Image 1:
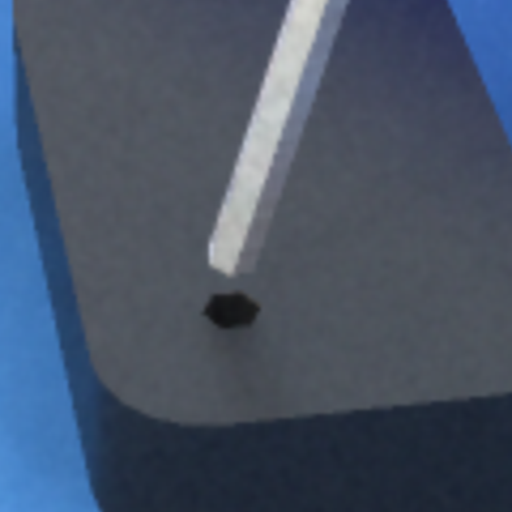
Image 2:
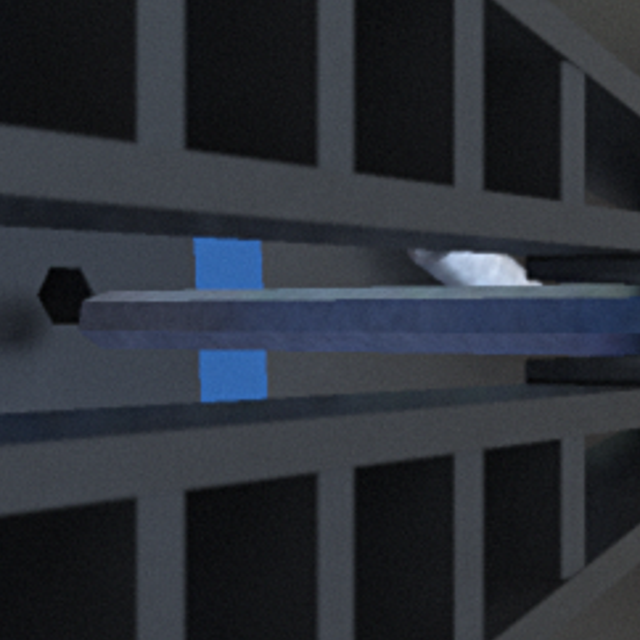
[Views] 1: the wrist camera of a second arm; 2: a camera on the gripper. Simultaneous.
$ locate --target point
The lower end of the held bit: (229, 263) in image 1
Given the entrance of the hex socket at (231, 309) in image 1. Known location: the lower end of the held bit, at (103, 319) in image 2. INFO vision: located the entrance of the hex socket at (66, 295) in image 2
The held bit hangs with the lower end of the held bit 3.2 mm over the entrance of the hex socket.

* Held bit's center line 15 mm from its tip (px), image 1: (283, 107)
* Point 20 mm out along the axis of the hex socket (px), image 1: (240, 110)
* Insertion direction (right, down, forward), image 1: [0.06, 0.72, 0.69]
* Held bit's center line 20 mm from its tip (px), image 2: (282, 319)
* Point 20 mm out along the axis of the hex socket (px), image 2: (303, 278)
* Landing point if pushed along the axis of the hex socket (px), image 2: (66, 322)
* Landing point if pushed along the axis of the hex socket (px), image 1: (228, 293)
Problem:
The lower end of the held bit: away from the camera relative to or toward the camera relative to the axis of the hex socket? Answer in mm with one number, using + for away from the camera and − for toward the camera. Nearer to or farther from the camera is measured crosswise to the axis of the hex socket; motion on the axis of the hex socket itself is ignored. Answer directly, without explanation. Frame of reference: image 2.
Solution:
0
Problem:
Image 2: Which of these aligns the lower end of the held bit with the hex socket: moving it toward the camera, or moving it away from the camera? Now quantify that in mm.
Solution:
0 mm
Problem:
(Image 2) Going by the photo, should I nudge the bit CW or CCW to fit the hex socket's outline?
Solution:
Nudge it 22° CW.
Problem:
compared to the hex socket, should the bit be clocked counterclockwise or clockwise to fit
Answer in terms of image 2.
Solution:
clockwise
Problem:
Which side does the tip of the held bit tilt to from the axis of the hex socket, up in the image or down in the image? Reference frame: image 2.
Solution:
Up
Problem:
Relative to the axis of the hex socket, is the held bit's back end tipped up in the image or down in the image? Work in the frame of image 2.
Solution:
Down
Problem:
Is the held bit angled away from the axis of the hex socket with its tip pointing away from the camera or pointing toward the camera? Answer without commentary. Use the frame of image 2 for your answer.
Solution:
Away
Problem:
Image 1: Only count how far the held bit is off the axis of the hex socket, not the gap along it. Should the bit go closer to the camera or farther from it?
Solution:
Closer
